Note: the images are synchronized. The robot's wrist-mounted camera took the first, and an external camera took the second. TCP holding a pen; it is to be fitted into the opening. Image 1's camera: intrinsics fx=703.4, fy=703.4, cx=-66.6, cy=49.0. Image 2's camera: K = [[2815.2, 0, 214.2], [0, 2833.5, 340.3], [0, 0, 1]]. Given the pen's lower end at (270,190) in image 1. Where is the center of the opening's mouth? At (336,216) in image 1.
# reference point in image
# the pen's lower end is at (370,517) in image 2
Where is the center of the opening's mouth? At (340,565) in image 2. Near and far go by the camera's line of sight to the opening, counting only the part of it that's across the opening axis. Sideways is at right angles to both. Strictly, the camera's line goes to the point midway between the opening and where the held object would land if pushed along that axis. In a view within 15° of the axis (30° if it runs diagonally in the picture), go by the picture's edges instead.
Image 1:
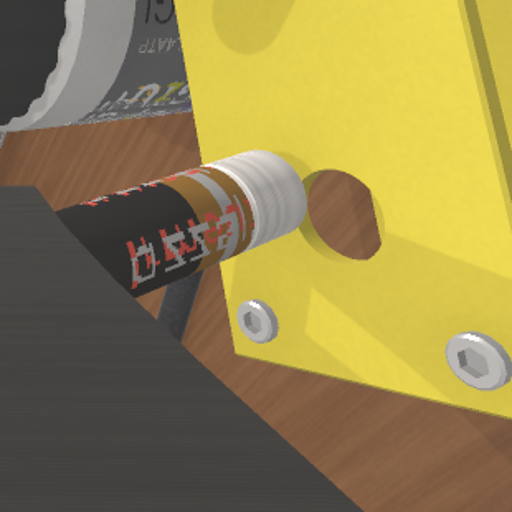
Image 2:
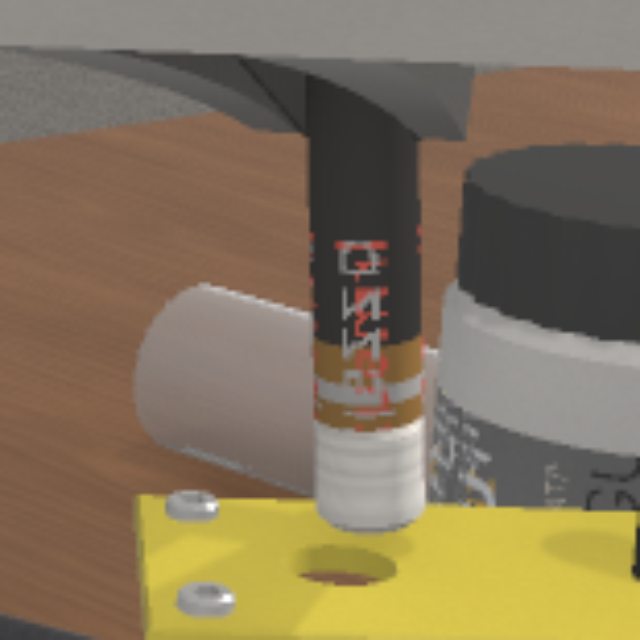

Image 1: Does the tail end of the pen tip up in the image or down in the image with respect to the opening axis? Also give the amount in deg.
6° down
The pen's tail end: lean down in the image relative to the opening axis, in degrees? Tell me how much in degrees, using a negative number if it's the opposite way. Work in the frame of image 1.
6
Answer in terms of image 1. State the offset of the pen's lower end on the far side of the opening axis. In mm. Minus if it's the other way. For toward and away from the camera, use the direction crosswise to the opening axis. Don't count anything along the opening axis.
5
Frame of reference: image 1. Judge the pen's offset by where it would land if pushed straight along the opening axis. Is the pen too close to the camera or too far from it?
Too far
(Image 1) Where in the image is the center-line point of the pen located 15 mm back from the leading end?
(188,220)
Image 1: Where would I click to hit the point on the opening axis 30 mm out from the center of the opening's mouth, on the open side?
(145,262)
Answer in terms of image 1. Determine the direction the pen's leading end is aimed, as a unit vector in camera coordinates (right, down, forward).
[0.86, -0.12, 0.50]
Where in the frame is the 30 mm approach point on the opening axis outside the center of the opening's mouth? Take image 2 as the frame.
(362,260)
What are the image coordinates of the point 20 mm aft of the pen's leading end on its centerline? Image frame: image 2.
(366,321)
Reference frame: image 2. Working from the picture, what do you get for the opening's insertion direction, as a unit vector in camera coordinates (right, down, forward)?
[-0.05, 0.96, 0.27]
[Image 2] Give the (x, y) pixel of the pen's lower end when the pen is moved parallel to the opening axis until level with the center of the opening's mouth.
(368,544)
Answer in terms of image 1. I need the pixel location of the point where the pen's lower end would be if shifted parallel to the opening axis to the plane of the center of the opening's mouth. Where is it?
(285,187)
